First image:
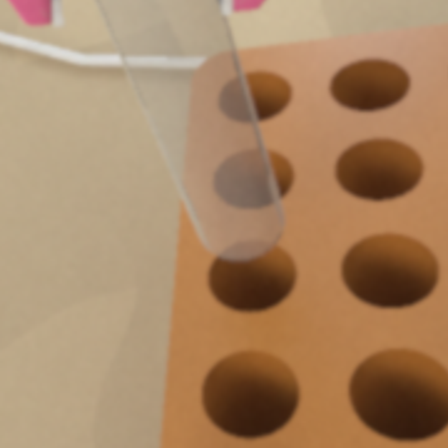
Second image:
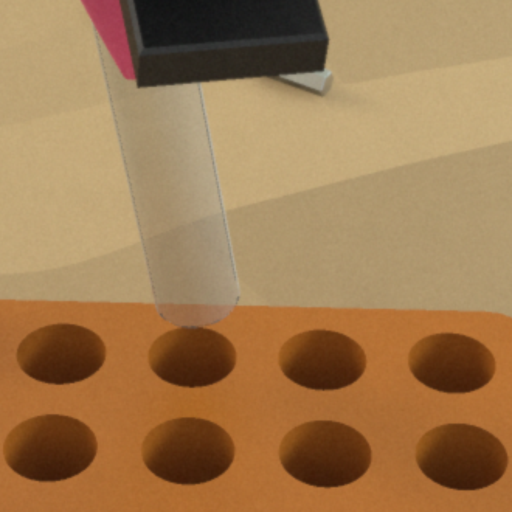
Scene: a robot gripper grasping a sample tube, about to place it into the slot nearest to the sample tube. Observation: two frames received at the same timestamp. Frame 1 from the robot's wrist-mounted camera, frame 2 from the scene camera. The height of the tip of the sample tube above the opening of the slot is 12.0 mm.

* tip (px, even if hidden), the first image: (241, 224)
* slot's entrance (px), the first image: (251, 275)
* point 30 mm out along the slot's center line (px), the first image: (216, 148)
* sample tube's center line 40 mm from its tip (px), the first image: (182, 64)
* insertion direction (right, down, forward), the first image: [0.31, 0.71, 0.63]
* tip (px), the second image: (198, 302)
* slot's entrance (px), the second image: (192, 356)
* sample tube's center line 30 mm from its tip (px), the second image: (166, 148)
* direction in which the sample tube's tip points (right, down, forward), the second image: [0.12, 0.77, 0.63]
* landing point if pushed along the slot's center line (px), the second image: (197, 358)
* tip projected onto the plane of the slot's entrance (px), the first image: (253, 270)

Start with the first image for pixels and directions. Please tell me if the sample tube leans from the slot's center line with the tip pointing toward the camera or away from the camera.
away

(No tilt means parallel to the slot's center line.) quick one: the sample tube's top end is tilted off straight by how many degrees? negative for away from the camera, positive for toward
+9°

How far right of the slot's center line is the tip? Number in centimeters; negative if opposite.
0.1

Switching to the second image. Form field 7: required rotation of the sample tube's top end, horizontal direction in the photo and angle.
Right, 10°

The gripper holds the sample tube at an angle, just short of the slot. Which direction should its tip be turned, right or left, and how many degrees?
Left, 10 degrees

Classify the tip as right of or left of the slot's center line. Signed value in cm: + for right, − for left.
0.1

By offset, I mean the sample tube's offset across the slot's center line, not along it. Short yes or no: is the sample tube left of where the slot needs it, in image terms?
No
